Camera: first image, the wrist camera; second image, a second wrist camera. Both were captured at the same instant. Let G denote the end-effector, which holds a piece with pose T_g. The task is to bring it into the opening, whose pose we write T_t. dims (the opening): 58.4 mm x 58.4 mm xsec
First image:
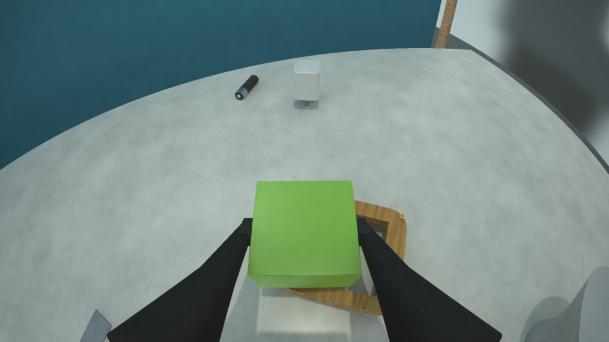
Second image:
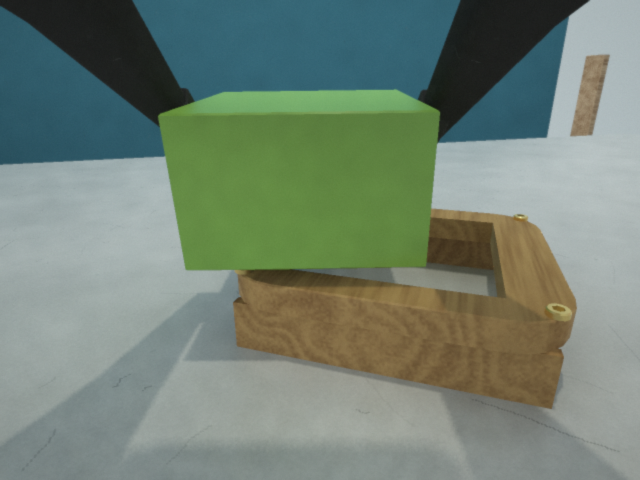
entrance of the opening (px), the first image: (343, 247)
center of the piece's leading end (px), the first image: (305, 246)
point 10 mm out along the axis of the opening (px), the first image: (345, 241)
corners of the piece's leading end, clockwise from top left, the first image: (265, 208), (344, 208), (350, 286), (260, 286)
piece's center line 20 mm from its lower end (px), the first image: (304, 235)
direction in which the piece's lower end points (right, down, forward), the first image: [0.02, 0.60, 0.80]
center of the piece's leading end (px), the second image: (310, 225)
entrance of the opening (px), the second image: (396, 241)
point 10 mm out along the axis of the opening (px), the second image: (398, 209)
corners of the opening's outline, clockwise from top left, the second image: (268, 266), (333, 208), (493, 222), (506, 298)
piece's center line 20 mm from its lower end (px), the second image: (308, 158)
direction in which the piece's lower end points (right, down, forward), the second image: [0.01, 0.91, 0.41]
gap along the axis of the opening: 5.4 mm
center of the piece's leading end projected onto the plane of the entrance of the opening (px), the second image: (310, 242)
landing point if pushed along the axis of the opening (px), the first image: (305, 249)
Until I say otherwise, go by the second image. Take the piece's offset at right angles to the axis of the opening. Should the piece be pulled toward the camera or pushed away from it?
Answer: pushed
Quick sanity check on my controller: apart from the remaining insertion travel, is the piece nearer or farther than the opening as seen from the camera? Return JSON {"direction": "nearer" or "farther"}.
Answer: {"direction": "nearer"}
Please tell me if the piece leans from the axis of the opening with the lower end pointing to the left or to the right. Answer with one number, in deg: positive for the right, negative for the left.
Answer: 1
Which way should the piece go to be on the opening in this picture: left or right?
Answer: right
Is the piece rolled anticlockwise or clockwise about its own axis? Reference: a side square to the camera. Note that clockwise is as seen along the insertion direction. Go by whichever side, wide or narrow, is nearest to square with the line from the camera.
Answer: clockwise
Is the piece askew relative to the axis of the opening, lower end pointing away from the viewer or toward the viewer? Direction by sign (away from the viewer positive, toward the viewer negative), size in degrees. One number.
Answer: 4
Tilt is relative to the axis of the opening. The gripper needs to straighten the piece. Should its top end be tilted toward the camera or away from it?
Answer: away
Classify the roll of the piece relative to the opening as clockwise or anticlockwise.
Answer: anticlockwise
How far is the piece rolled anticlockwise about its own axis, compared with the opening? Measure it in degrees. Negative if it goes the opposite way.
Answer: 18
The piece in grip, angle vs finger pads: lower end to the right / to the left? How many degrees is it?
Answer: right, 1°
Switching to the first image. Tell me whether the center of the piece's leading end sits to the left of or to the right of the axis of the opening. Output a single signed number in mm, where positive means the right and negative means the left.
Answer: -25.6
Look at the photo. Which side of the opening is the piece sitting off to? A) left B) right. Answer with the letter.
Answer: A
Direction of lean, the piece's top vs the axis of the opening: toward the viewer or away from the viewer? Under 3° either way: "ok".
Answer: toward
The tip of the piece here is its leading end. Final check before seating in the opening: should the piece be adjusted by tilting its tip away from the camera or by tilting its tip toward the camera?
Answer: It should be adjusted by tilting its tip 4° toward the camera.
